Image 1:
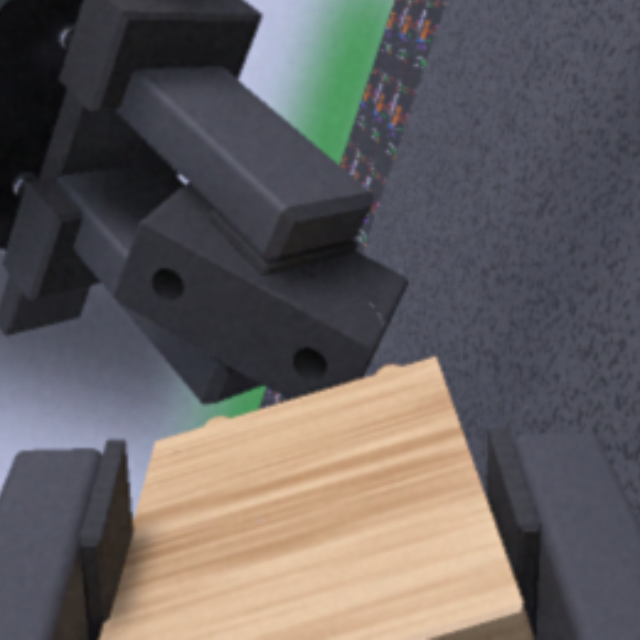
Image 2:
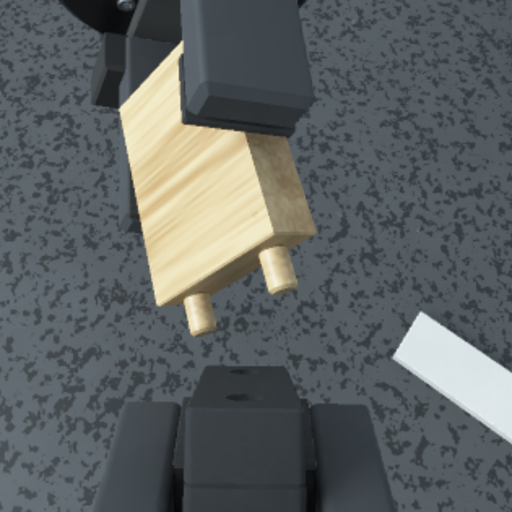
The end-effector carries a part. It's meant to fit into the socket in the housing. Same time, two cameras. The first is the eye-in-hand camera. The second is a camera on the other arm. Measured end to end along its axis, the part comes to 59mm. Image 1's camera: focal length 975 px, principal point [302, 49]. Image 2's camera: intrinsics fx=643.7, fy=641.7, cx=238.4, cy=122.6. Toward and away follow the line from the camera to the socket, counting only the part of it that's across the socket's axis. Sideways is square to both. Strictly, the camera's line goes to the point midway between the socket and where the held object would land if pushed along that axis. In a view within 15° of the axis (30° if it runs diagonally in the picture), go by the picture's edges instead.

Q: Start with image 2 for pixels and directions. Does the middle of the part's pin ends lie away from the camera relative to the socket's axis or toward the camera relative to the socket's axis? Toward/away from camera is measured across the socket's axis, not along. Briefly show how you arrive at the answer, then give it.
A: Image 2: leading end at [241, 313], socket at [245, 383]
Image 1: leading end at [306, 407], socket at [237, 323]
Let g be the gap along the axis, d the offset away from image 2's camera, and s the offset to the right in image 2
s ≈ -0.7 mm
In image 2 it looks 12.4 mm out along the axis: 0.99 g + 0.15 d = 12.4
In image 1 it looks 15.1 mm across the axis (right is positive): 0.98 d + 0.22 s = 15.1
Solving: g = 10.2 mm, d = 15.6 mm
Answer: away
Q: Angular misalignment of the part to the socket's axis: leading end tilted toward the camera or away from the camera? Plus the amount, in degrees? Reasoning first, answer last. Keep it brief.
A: If it were straight, the part would be seen about 87° from end-on
It's seen about 101° from end-on
Its back end leans 101 - 87 = 14° away from the camera, so its leading end points toward the camera
Answer: toward, 14 deg
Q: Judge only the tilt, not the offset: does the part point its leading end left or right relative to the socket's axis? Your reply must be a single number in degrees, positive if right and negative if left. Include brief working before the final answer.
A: Leading end at [241, 313]
30 mm back along its center line: [207, 175]
If it were straight, that would be at [243, 160]
The difference has a component of 36.7 px left
At about 4.79 px/mm, that's 36.7 / 4.79 = 7.7 mm
Its back end leans asin(7.7 / 30) = 15° that way, so its leading end points right
Answer: 15
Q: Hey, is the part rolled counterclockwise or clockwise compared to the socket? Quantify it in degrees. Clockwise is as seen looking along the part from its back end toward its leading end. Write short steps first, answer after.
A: Across its leading end, its midline runs from [231, 314] to [252, 312]
Matched to the socket, that would run from [228, 317] to [255, 310]
So it's rolled about 40° counterclockwise
Answer: counterclockwise, 40 deg
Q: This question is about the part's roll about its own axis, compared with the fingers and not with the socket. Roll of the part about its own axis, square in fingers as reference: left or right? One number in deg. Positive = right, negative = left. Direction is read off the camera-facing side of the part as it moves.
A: 16
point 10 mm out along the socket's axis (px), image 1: [211, 356]
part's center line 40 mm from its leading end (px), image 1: [311, 587]
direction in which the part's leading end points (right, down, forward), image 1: [-0.01, -0.10, 1.00]
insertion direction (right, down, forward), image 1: [0.32, -0.23, 0.92]
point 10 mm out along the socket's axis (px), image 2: [245, 320]
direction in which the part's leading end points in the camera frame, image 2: [0.25, 0.86, -0.46]
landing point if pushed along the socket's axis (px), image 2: [241, 369]
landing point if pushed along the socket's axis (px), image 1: [327, 369]
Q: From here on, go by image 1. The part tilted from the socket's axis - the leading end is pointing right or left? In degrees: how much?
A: left, 12 deg
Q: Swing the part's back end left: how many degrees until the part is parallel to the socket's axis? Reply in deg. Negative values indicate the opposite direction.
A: 12
